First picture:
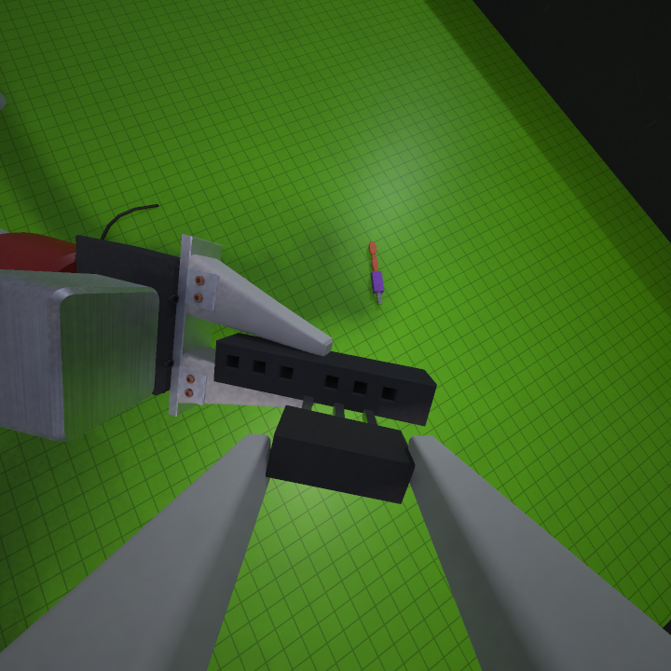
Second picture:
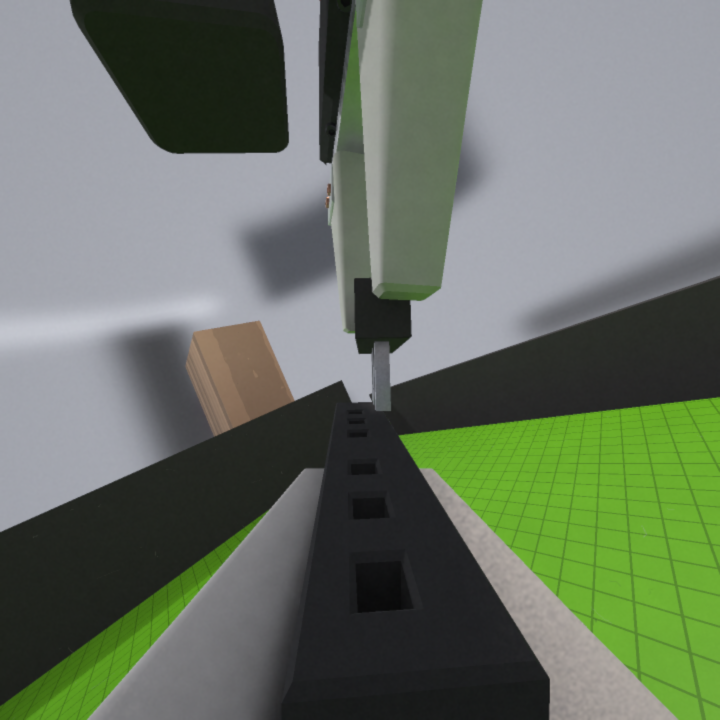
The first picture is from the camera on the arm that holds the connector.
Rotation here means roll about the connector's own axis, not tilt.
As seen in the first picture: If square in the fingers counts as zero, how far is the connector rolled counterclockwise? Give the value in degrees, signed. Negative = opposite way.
-13

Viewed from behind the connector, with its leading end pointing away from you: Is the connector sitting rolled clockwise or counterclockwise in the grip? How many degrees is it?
clockwise, 13 deg

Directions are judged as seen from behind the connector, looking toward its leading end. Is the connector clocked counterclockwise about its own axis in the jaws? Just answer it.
no

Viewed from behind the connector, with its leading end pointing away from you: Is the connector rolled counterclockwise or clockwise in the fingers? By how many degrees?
clockwise, 13 deg
